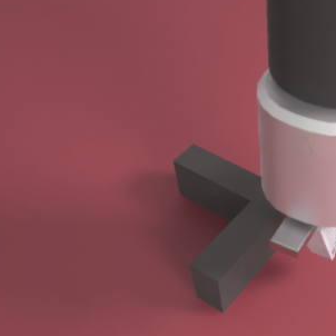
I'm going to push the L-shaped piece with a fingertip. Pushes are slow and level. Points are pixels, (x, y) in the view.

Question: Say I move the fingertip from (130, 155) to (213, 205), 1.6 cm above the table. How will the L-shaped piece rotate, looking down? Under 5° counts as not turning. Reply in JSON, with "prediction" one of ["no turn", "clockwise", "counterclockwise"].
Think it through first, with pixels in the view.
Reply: In the view, it goes mostly right.
The center of mass is at (235, 218).
The push's line passes through the center of mass.
Pushing right, through the center of mass, slides it with almost no turn.
Answer: {"prediction": "no turn"}
